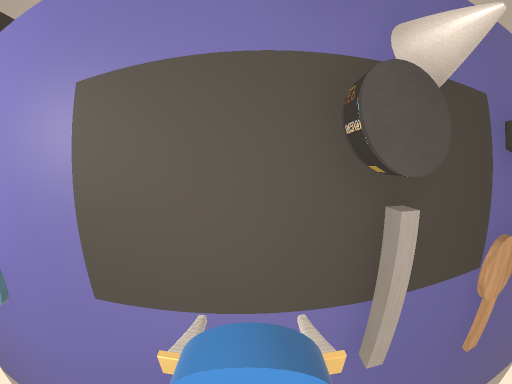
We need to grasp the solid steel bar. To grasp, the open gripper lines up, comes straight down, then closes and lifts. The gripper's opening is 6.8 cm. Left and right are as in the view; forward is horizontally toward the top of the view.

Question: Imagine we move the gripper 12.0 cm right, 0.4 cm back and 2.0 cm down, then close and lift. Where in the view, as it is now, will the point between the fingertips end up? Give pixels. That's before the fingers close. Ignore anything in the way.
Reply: [383, 297]

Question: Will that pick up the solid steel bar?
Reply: Yes
